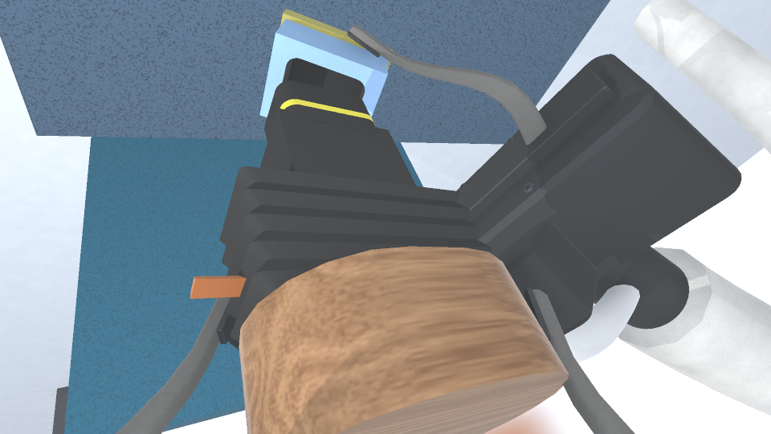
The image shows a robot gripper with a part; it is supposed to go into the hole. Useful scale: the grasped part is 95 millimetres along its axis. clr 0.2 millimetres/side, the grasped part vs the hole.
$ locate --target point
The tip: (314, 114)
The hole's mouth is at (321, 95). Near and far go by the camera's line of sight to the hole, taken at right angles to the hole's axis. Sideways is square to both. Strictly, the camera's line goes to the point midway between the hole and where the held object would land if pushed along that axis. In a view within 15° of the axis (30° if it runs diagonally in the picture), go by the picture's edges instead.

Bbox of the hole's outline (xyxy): [276, 54, 368, 131]
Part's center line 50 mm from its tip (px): (356, 237)
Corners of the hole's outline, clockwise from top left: (288, 54), (368, 83), (350, 131), (276, 107)
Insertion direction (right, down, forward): [0.02, -0.63, 0.77]
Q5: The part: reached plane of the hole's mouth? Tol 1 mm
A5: No
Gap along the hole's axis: 24.7 mm
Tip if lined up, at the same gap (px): (311, 127)
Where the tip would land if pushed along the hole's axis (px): (324, 83)
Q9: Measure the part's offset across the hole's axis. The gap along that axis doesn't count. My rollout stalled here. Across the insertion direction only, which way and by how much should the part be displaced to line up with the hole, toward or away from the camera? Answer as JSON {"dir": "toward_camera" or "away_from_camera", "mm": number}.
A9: {"dir": "away_from_camera", "mm": 4.7}
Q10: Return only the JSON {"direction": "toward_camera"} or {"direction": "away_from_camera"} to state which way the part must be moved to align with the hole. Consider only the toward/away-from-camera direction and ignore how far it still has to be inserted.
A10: {"direction": "away_from_camera"}
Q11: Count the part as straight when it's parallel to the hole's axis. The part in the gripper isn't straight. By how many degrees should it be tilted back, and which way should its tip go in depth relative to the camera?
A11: 3°, tip away from the camera
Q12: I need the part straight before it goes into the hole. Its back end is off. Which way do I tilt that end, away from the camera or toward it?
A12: Toward the camera.
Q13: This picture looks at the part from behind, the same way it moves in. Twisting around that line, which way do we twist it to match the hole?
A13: Counterclockwise.
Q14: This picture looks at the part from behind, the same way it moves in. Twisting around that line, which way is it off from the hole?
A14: Clockwise.
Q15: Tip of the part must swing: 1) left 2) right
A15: 2
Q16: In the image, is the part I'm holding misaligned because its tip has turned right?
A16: No
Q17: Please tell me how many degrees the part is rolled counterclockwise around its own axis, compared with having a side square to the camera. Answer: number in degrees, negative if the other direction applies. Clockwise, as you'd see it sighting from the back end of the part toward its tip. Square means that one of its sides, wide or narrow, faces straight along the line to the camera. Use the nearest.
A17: -34
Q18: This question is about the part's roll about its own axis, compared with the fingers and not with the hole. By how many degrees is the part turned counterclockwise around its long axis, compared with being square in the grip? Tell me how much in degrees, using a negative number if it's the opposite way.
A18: -25
